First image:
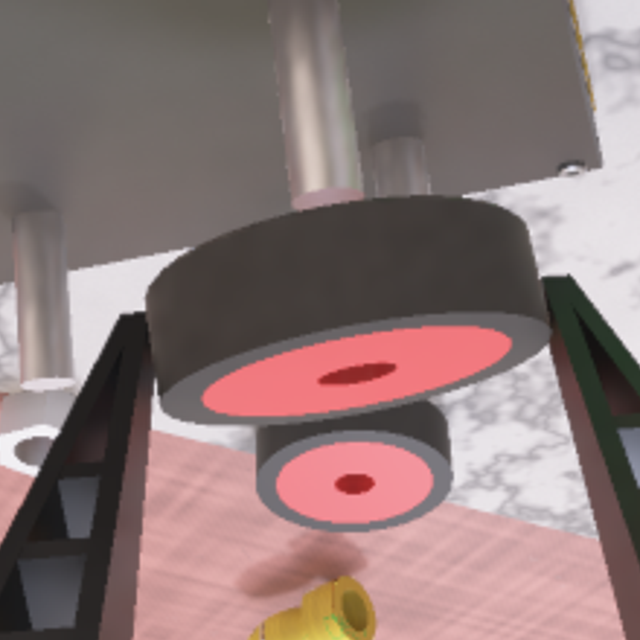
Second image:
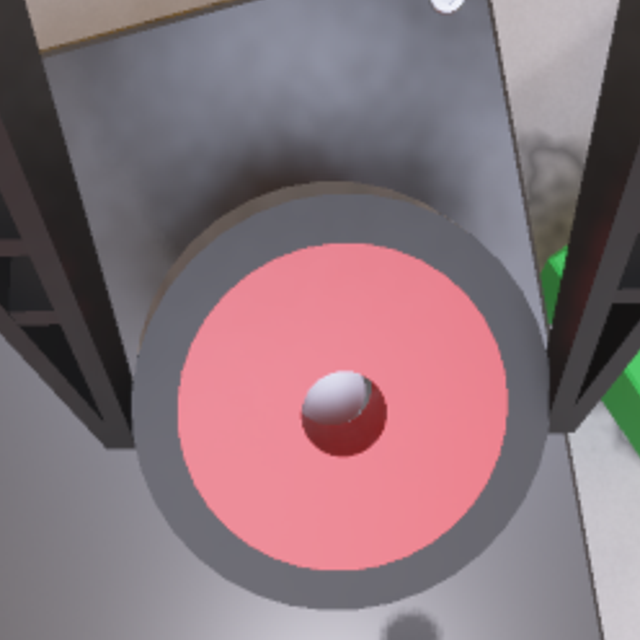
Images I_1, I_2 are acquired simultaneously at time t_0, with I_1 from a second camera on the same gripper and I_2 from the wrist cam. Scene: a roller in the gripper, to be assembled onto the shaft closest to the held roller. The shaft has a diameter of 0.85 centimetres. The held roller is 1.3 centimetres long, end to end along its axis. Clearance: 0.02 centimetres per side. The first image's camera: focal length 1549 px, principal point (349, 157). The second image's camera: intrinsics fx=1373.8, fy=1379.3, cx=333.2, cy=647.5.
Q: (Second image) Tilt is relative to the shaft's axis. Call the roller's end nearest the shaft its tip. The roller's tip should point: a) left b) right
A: b
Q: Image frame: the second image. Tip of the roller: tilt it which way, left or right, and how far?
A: 3° to the right
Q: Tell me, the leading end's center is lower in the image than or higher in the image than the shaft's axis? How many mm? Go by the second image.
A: 2.8 mm higher
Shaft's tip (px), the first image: (328, 200)
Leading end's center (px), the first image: (337, 264)
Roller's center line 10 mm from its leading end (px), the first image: (353, 350)
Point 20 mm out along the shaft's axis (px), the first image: (349, 368)
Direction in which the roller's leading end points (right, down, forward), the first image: [-0.18, -0.92, 0.35]
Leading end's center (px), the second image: (332, 386)
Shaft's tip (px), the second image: (329, 392)
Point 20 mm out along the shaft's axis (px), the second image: (337, 438)
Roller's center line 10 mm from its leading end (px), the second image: (341, 408)
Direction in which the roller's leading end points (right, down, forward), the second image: [-0.10, -0.41, 0.91]
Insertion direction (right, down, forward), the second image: [-0.05, -0.41, 0.91]
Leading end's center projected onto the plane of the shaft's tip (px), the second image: (328, 368)
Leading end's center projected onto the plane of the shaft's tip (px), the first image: (327, 192)
